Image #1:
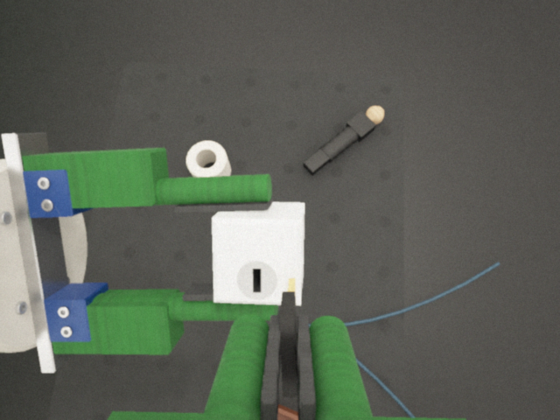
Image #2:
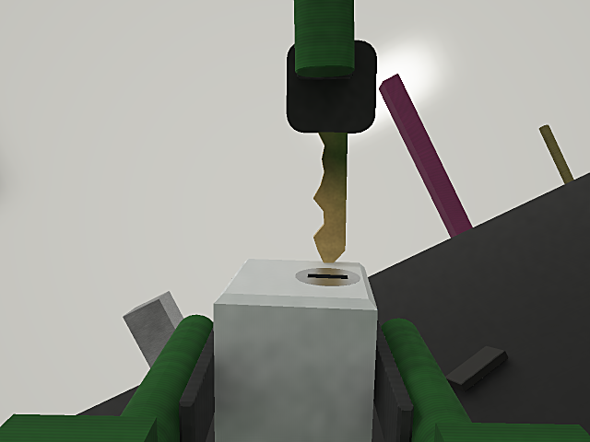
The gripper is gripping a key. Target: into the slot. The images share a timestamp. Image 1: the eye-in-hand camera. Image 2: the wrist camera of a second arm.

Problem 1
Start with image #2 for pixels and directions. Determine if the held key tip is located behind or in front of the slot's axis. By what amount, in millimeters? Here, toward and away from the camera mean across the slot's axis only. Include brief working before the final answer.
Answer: Image #2: tip at [328, 261], slot at [327, 276]
Image #1: tip at [292, 282], slot at [256, 280]
Let g be the gap along the axis, d the offset away from image #2's camera, and s the offset to the right in image #2
s ≈ 0.0 mm
In image #2 it looks 3.5 mm out along the axis: 0.96 g + 0.28 d = 3.5
In image #1 it looks 11.3 mm across the axis (right is positive): 0.95 d + 0.33 s = 11.3
Solving: g = 0.2 mm, d = 11.9 mm
Answer: Behind, 11.9 mm

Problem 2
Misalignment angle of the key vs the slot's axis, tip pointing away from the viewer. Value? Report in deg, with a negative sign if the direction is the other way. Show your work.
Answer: If it were straight, the key would be seen about 76° from end-on
It's seen about 78° from end-on
Its rear end leans 78 - 76 = 2° away from the viewer, so its tip points toward the viewer
Answer: -2

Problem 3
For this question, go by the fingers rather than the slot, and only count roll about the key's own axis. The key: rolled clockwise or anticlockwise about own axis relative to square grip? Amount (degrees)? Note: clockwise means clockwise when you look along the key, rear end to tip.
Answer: Anticlockwise, 3°

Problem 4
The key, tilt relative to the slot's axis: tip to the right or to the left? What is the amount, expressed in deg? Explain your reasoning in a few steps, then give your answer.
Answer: Tip at [328, 261]
30 mm back along its center line: [330, 134]
If it were straight, that would be at [331, 134]
The difference has a component of 1.7 px to the left
At about 4.36 px/mm, that's 1.7 / 4.36 = 0.4 mm
Its rear end leans asin(0.4 / 30) = 1° that way, so its tip points to the right
Answer: Right, 1°
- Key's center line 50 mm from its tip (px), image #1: [288, 362]
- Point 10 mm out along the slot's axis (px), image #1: [252, 292]
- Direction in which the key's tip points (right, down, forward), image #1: [0.04, -0.18, 0.98]
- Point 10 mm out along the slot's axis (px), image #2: [329, 230]
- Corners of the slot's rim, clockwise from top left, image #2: [308, 274], [347, 275], [347, 279], [307, 277]
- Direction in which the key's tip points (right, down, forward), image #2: [-0.01, 0.99, 0.11]
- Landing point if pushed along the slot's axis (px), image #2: [328, 262]
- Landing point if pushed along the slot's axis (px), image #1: [292, 282]
